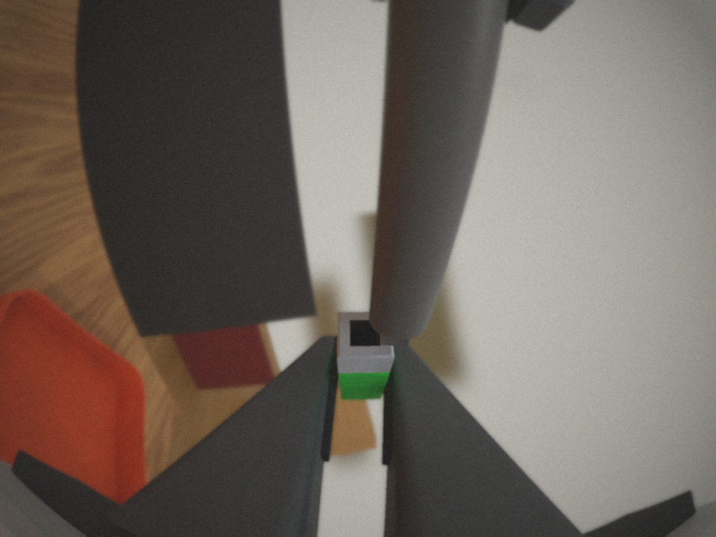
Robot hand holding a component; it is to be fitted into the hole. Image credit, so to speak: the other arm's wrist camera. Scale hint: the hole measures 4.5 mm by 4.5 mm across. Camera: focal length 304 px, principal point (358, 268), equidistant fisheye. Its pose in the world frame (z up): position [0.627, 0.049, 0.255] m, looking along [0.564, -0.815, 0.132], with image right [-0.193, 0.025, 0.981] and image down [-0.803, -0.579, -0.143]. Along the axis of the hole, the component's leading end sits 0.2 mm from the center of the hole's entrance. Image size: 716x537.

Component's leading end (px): (394, 335)
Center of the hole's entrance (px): (364, 332)
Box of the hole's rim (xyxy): [350, 320, 380, 345]
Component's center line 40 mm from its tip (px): (444, 34)
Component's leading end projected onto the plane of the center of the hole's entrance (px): (394, 335)
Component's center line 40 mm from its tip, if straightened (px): (455, 36)

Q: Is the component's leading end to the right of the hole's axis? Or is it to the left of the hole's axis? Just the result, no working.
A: Right

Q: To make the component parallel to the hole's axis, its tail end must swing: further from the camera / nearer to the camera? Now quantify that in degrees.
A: Further, 1 deg

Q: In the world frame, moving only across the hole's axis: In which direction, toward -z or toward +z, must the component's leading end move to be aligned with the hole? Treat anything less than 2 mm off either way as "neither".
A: -z

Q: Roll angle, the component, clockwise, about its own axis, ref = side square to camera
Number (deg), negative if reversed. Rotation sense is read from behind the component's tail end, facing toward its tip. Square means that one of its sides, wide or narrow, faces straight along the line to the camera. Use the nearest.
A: -9

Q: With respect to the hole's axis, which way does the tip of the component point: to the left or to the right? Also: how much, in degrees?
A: Right, 1 deg

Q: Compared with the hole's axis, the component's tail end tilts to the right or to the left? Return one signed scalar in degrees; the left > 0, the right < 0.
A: 1

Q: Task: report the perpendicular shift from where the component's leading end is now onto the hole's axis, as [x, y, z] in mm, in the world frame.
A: [1.4, -0.1, -4.4]

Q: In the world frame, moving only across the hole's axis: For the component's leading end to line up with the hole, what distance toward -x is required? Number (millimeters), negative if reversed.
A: -1.4

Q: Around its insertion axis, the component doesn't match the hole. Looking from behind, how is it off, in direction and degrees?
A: Clockwise by 7°

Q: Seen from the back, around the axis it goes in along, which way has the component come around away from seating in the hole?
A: Clockwise

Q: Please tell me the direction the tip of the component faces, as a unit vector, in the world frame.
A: [-0.09, -1.00, 0.01]

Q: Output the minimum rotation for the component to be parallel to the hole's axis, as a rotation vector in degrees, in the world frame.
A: [1, 0, 0]
